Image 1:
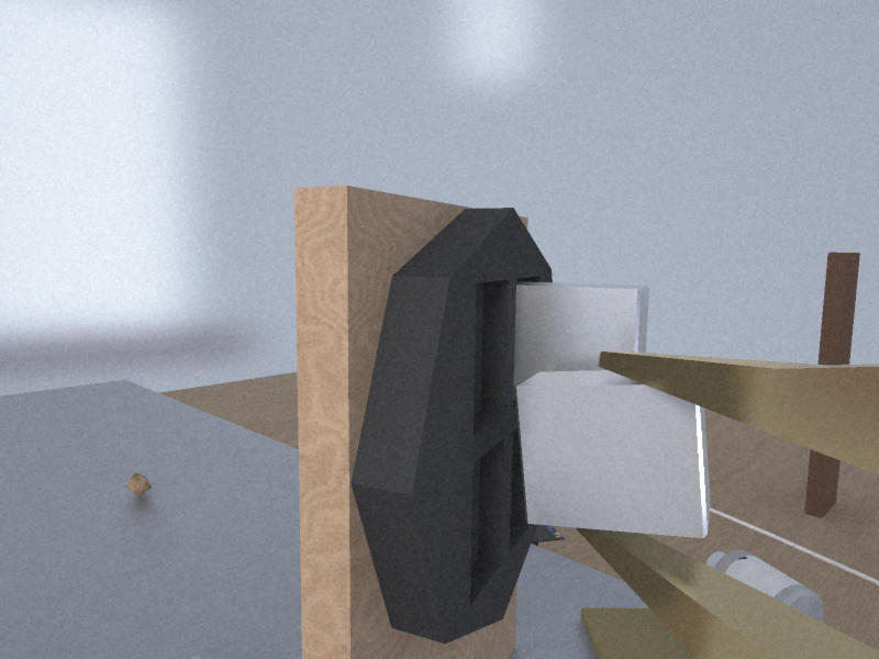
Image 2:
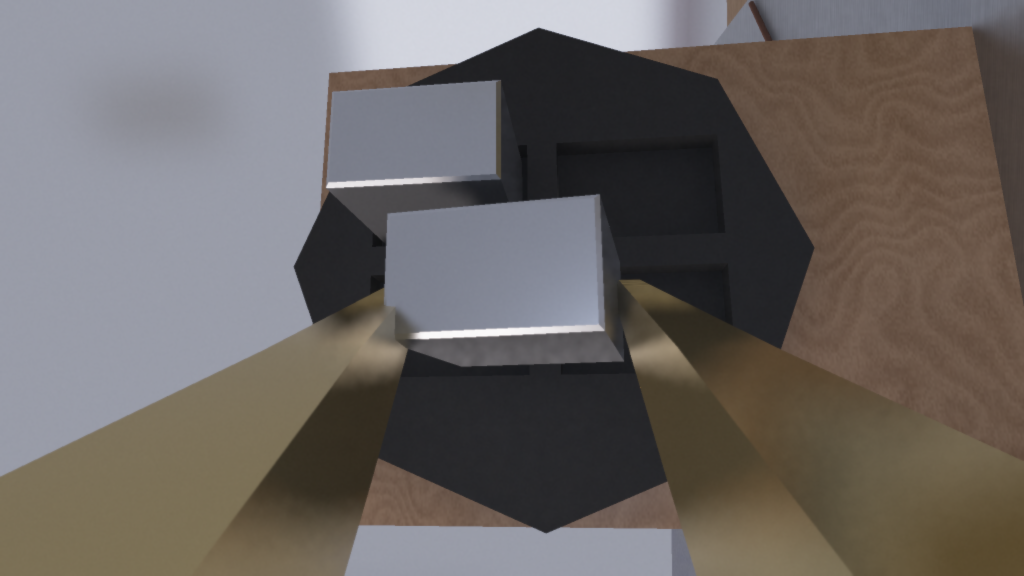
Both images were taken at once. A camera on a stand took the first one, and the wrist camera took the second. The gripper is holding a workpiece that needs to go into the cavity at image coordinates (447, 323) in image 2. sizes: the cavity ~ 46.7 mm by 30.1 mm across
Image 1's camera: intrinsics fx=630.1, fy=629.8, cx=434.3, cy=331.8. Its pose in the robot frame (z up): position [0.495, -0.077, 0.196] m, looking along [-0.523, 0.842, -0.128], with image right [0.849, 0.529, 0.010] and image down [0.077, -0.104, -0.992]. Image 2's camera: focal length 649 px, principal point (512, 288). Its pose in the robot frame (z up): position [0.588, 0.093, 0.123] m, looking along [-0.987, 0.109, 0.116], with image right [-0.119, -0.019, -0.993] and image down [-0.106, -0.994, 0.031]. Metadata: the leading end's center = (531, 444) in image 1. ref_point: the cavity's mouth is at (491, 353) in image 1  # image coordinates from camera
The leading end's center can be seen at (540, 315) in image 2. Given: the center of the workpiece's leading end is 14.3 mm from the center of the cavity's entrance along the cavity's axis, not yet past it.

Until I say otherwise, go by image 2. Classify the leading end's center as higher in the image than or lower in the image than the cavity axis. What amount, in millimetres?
Lower, 1 mm
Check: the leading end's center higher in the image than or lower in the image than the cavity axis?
Lower
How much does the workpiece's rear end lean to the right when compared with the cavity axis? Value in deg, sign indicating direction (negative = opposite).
-7
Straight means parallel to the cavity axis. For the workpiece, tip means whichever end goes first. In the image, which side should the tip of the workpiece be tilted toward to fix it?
Left
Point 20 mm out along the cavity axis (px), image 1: (552, 358)
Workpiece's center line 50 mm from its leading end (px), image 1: (702, 448)
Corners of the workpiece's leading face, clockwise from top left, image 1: (514, 388), (536, 375), (546, 492), (525, 519)
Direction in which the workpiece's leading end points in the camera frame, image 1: [-0.90, 0.05, 0.43]
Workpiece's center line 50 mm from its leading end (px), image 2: (489, 268)
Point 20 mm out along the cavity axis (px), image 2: (430, 310)
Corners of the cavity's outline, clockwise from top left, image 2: (370, 275), (528, 269), (529, 375), (366, 377)
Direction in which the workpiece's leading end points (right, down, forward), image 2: [0.23, 0.22, 0.95]
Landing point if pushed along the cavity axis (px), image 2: (544, 324)
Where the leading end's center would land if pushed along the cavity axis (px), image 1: (488, 437)
